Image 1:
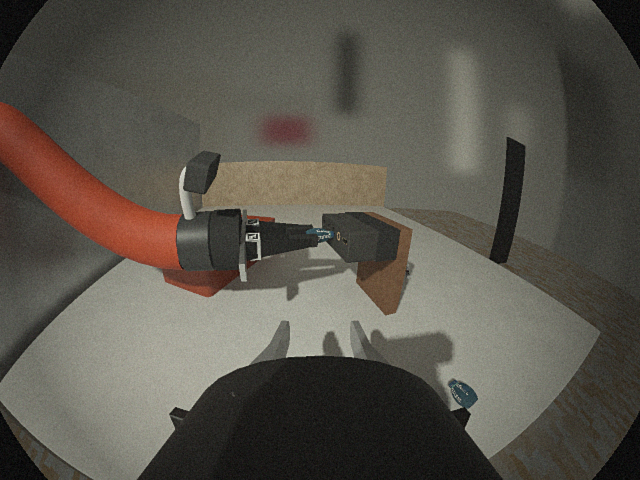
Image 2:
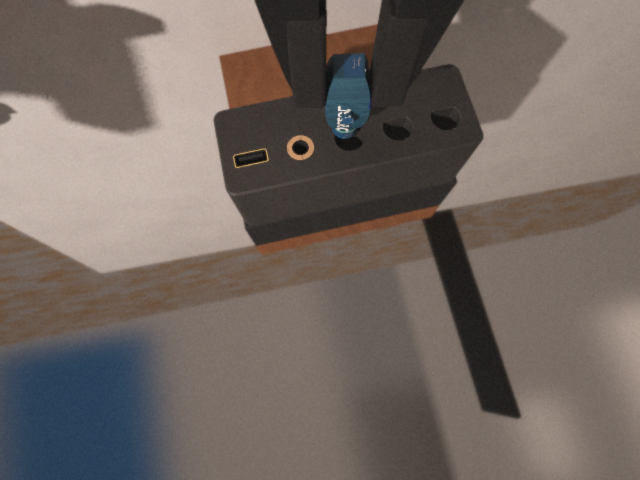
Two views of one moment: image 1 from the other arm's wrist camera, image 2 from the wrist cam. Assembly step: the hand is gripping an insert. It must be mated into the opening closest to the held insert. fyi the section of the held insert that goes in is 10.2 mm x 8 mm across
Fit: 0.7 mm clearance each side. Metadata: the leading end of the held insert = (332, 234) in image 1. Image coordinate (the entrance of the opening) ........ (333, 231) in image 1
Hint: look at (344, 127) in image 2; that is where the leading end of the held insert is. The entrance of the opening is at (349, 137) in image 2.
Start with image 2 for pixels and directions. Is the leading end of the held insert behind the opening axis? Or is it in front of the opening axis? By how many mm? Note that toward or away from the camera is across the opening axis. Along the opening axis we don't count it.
3.3 mm behind
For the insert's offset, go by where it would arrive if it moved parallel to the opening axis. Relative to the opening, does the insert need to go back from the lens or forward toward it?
Forward toward the lens, 3.3 mm.
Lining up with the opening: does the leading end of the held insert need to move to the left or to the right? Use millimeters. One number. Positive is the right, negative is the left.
2.2
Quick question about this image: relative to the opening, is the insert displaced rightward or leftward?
It's displaced leftward.
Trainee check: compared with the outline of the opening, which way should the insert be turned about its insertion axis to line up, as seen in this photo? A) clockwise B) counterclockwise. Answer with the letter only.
B
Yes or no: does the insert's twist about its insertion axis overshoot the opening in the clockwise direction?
Yes
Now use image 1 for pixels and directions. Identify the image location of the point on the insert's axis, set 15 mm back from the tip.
(321, 235)
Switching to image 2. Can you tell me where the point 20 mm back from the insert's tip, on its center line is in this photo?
(347, 96)
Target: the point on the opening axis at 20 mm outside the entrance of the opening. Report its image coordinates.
(353, 106)
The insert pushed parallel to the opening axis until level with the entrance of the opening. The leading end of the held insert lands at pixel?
(344, 129)
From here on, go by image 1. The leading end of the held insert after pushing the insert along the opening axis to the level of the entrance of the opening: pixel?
(333, 234)
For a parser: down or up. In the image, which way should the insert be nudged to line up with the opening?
up
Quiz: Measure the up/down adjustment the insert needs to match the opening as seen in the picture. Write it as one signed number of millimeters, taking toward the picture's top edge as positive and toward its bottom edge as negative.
+4.0 mm
